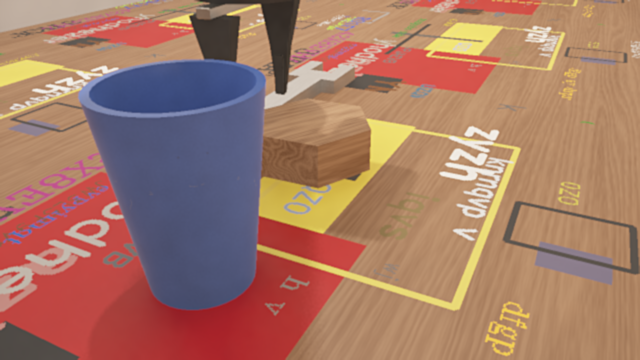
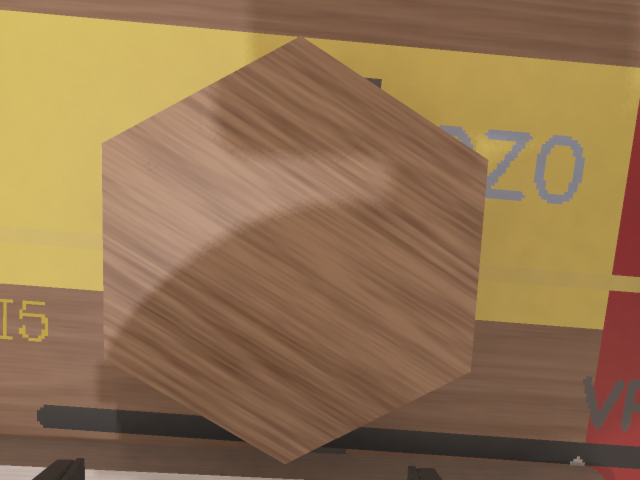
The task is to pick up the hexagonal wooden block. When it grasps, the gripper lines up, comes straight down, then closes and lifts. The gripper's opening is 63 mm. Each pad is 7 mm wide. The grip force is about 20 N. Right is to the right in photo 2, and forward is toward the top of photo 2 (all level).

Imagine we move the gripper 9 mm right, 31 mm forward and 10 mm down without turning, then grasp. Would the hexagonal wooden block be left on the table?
Yes

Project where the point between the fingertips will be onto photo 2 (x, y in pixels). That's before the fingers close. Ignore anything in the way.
(292, 309)
